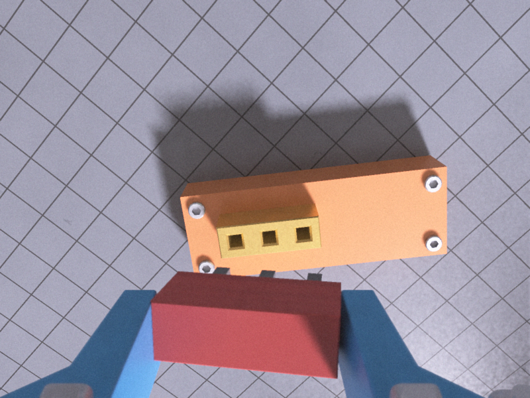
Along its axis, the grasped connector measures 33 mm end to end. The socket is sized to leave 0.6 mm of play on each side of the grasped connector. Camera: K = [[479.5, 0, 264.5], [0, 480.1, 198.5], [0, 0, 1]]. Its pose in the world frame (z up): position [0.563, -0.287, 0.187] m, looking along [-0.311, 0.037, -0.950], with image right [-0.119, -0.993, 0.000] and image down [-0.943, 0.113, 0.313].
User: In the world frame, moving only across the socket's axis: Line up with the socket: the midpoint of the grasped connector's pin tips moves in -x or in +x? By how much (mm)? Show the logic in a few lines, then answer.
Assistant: Move right ≈ 0.4 mm, along [-0.10, -1.00, 0.00]
Move away from the camera ≈ 7.5 mm, along [-1.00, 0.10, 0.00]
x: 0.4 × -0.1 + 7.5 × -1.0 = -7.5 mm
So: -x, 7.5 mm
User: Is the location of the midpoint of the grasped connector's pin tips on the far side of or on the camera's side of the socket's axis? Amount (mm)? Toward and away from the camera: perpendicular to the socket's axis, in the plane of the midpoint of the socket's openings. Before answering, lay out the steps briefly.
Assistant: Leading end at [268, 276], socket at [269, 238]
Gap along the axis ≈ 43.6 mm
Pushed straight in, it lands at [267, 217]
Its miss has a component of 20.2 px towards the camera
Scale that way ≈ 2.67 px/mm
Offset = 20.2 / 2.67 = 7.6 mm
So: Camera's side, 7.6 mm
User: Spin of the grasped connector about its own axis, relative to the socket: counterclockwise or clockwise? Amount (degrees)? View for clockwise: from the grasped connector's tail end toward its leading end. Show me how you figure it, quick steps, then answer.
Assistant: Across its leading end, its midline runs from [217, 273] to [322, 280]
Matched to the socket, that would run from [217, 279] to [321, 274]
So it's rolled about 7° clockwise
So: Clockwise, 7°
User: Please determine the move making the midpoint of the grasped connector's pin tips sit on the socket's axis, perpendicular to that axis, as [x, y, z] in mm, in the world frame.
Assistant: [-7.5, 0.4, 0.0]
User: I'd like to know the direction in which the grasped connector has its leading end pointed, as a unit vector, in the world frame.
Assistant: [-0.12, -0.15, -0.98]
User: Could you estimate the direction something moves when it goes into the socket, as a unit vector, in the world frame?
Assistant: [0.00, 0.00, -1.00]
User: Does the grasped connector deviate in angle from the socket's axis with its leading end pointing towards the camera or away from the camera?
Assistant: Away
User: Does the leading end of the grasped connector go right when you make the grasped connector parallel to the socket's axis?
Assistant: No
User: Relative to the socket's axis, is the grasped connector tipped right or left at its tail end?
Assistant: Left
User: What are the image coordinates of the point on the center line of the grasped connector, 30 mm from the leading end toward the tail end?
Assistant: [245, 332]
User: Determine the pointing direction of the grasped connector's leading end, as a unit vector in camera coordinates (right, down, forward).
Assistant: [0.16, -0.21, 0.96]
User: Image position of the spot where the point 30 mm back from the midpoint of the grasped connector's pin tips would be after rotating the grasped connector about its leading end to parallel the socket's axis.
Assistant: [269, 346]
